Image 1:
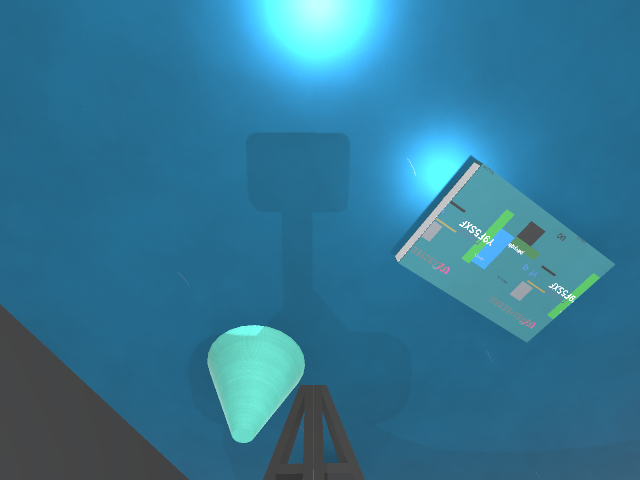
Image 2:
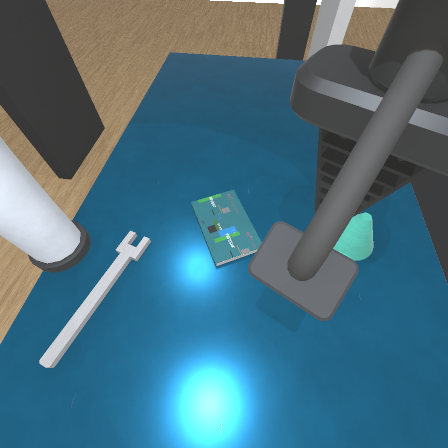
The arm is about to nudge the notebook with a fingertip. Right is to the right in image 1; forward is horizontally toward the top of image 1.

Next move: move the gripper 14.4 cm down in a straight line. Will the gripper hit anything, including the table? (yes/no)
no
